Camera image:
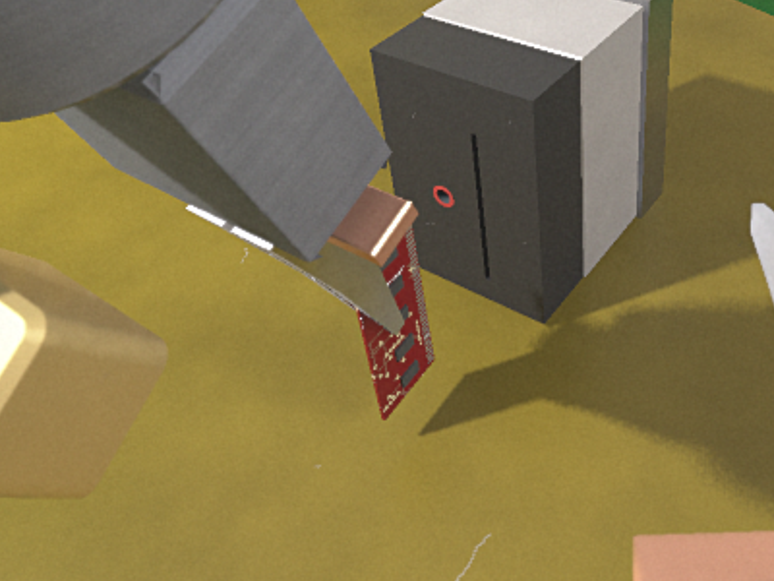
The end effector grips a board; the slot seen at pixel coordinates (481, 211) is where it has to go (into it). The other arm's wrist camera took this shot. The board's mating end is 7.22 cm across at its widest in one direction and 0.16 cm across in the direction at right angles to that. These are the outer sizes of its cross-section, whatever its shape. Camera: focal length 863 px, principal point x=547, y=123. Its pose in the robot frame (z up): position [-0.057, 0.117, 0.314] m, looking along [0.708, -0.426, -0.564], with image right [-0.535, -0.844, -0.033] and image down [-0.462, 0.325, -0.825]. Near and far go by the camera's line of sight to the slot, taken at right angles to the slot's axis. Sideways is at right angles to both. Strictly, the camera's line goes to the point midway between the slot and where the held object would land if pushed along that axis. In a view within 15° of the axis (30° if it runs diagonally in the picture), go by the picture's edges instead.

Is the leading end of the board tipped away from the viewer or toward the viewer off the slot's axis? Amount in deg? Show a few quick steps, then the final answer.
If it were straight, the board would be seen about 60° from end-on
It's seen about 58° from end-on
Its back end leans 60 - 58 = 2° toward the viewer, so its leading end points away from the viewer
So: away, 2°
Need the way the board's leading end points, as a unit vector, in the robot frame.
[0.48, -0.88, 0.01]
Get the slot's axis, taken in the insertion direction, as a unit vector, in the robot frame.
[0.43, -0.90, 0.00]
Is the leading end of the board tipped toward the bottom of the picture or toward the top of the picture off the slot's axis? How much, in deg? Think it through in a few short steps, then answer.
Leading end at x=421, y=289
30 mm back along its center line: x=367, y=350
If it were straight, that would be at x=362, y=347
The difference has a component of 4.8 px toward the bottom of the picture
At about 3.09 px/mm, that's 4.8 / 3.09 = 1.6 mm
Its back end leans asin(1.6 / 30) = 3° that way, so its leading end points toward the top of the picture
So: up, 3°
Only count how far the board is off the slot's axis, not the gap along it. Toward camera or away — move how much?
4.0 mm away from the camera.
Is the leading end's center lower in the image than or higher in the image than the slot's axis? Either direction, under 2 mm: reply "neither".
lower
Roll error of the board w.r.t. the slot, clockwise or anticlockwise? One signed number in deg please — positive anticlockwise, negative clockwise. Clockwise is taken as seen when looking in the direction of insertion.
0
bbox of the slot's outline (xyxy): [470, 134, 490, 279]
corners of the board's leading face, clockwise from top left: x=406, y=213, x=410, y=214, x=434, y=356, x=431, y=355
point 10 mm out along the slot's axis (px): x=465, y=226
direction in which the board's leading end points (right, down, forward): [0.48, -0.51, 0.71]
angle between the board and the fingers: 70°
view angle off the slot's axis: 54°
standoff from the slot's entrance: 44.6 mm
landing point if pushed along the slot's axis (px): x=495, y=217
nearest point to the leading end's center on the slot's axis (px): x=406, y=282
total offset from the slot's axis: 6.7 mm
